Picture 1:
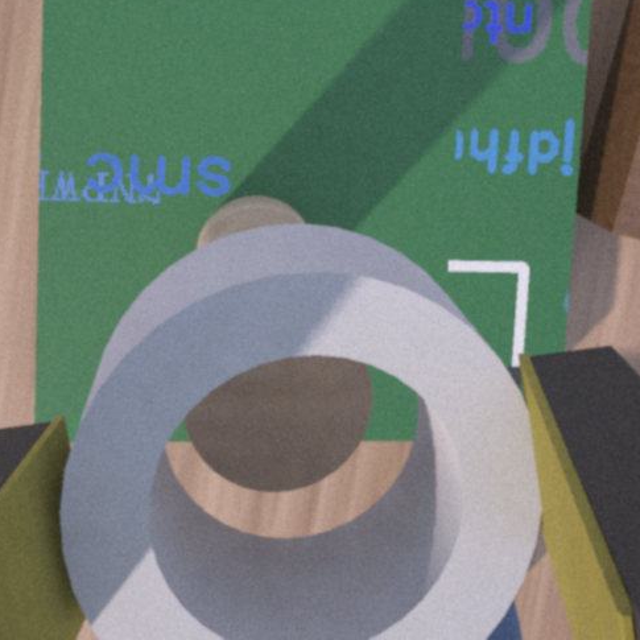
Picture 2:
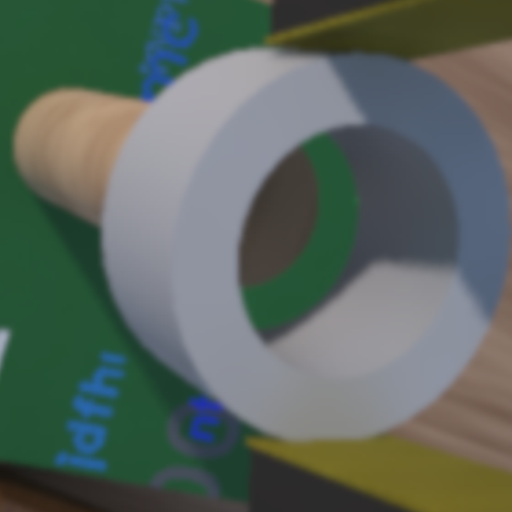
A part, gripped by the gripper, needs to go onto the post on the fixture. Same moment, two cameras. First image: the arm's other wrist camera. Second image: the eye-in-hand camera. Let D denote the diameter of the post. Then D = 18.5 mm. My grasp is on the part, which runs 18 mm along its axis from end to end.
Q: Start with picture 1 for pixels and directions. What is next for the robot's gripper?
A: It's lined up and straight, so guide it straight on.
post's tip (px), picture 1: [279, 401]
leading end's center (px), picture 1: [292, 416]
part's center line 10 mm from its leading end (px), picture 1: [300, 462]
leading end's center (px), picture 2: [262, 220]
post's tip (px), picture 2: [246, 205]
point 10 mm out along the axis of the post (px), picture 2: [290, 220]
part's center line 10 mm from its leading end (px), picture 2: [309, 237]
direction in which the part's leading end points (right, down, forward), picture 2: [-0.40, -0.13, 0.91]
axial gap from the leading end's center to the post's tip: 4.1 mm
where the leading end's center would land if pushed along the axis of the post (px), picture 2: [245, 214]
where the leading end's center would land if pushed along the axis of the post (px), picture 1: [289, 399]
